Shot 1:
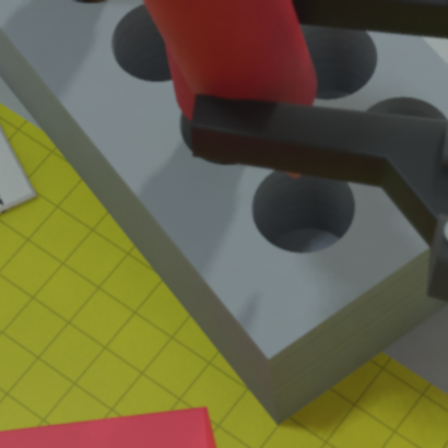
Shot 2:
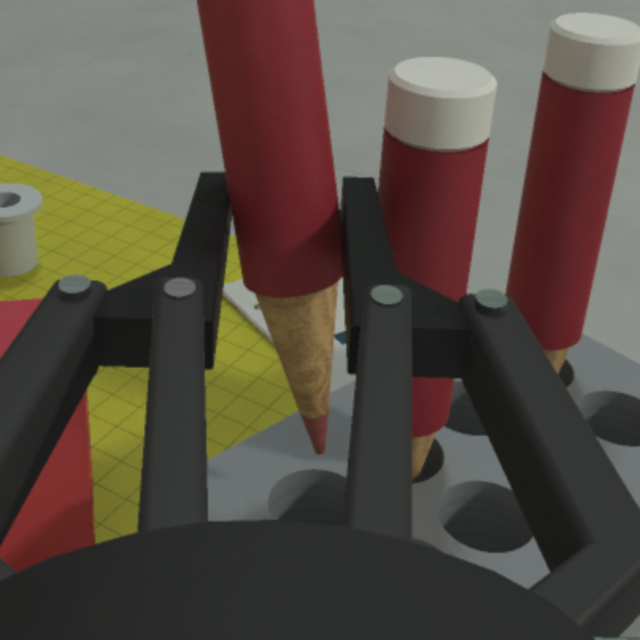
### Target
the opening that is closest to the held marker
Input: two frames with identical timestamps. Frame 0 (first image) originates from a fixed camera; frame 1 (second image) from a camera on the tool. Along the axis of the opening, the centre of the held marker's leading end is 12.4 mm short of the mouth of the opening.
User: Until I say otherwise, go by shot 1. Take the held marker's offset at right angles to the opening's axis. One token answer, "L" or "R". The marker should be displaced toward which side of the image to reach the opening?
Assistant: R

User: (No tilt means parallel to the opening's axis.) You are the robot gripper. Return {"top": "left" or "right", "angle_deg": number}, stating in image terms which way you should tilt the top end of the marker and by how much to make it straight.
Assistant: {"top": "right", "angle_deg": 7}

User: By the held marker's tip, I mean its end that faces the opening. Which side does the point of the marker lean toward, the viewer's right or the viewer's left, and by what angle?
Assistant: The viewer's right, 7°

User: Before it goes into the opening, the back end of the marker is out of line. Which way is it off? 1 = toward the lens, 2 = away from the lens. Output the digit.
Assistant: 1

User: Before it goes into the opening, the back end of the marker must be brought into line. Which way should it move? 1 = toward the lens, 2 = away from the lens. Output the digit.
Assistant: 2

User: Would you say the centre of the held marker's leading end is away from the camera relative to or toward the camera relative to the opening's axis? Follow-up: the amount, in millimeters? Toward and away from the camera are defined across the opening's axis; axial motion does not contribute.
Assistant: 0 mm

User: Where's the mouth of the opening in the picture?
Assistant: [303, 207]

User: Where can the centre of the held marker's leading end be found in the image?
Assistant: [295, 173]

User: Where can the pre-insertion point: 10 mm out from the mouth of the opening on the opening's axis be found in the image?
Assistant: [301, 180]

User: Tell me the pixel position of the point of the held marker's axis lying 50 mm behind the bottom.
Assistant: [244, 57]

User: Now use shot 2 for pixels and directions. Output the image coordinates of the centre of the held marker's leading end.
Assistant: [320, 451]

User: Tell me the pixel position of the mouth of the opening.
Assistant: [316, 503]

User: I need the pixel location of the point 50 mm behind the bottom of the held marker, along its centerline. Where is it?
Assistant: [286, 214]

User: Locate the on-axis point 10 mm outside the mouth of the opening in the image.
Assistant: [319, 464]

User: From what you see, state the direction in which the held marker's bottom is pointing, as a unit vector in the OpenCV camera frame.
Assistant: [0.13, 0.92, 0.37]

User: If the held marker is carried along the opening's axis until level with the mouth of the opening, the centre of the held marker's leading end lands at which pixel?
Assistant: [316, 499]

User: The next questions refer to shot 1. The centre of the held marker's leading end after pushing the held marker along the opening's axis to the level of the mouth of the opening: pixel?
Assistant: [298, 206]
